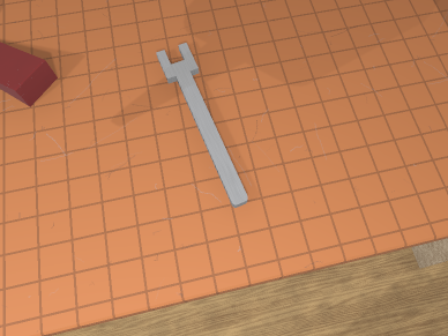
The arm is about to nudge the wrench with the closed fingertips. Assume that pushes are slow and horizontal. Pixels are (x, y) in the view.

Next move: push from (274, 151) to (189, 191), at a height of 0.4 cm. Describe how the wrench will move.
It slides, and turns clockwise by about 25° (seen from above).
